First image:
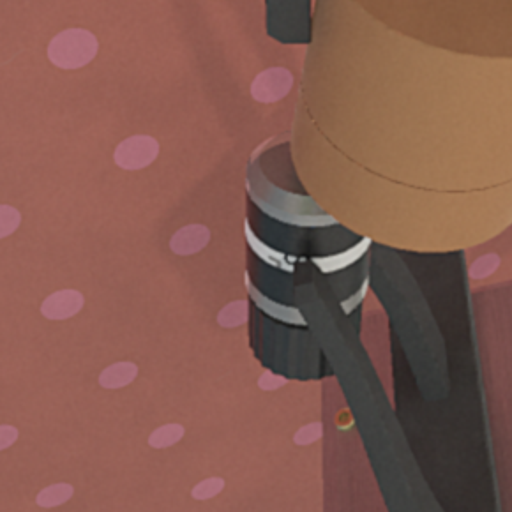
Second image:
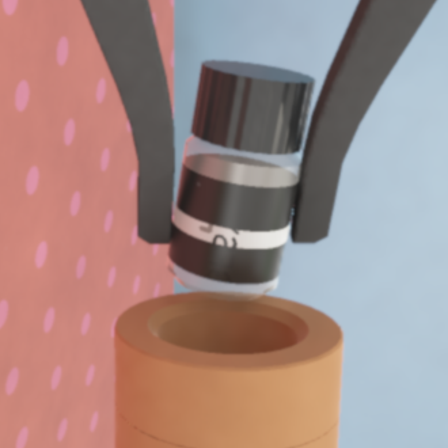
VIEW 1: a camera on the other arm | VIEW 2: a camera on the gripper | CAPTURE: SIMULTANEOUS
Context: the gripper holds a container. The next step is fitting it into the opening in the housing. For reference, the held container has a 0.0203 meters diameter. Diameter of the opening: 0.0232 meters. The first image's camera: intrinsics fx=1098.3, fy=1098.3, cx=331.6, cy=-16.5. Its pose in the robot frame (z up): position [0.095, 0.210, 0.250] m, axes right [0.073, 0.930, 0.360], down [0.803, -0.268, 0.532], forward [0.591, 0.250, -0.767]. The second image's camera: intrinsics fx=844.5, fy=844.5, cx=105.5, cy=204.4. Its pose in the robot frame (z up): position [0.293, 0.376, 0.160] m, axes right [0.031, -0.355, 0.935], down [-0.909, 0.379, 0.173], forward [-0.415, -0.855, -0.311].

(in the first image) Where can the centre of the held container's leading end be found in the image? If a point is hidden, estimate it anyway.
(312, 160)
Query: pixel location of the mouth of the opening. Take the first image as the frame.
(410, 154)
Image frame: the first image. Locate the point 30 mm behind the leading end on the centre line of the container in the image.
(305, 299)
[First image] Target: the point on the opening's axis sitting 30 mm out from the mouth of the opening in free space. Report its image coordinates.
(376, 273)
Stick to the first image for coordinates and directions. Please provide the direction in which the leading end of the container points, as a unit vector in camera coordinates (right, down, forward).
[0.04, -0.86, -0.51]
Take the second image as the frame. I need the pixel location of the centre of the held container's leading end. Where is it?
(219, 281)
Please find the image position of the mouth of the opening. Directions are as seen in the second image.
(227, 324)
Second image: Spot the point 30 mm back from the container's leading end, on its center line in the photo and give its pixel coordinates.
(248, 122)
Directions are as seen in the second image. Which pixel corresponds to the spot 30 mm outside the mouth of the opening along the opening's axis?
(231, 145)
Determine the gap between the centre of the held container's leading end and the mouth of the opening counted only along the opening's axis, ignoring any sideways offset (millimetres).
2.8 mm
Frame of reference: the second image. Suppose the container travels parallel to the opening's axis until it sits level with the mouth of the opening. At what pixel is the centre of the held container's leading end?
(219, 296)
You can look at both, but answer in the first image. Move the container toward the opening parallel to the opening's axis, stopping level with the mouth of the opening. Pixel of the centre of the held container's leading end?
(314, 148)
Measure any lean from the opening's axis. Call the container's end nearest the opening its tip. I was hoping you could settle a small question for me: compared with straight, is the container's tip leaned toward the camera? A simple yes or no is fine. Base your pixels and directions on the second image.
No
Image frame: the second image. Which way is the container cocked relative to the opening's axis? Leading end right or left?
left
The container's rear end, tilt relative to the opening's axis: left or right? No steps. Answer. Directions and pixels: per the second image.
right
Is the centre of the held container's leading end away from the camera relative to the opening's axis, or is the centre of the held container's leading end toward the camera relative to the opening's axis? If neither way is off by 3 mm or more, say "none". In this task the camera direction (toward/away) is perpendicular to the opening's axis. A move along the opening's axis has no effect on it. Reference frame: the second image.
away
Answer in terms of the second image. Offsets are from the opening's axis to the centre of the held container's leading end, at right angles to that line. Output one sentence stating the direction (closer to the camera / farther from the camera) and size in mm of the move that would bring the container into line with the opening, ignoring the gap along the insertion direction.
Move it 14.9 mm closer to the camera.
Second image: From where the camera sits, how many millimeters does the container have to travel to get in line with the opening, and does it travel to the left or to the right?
1.4 mm, to the right
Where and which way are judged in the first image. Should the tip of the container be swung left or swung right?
It should be swung right.
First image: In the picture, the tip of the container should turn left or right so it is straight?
right
